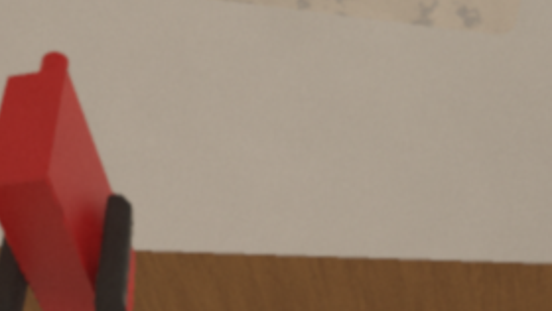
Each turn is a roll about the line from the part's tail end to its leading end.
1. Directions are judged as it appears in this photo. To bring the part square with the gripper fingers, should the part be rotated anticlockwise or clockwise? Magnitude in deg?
11° clockwise
